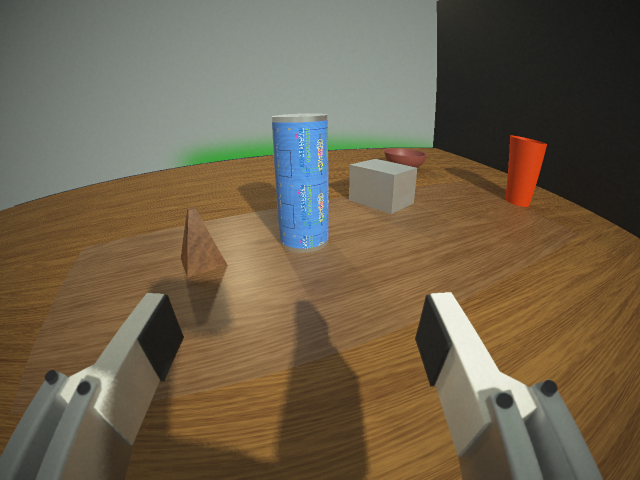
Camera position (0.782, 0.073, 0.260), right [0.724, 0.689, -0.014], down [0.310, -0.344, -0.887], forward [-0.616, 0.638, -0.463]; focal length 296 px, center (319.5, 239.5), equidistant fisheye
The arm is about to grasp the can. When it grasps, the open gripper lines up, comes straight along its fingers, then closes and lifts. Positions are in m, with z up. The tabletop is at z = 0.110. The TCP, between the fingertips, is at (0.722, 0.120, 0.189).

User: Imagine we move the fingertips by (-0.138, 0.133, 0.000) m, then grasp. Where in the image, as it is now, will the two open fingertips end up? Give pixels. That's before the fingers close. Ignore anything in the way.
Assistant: (253, 177) and (349, 175)

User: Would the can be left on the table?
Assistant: Yes
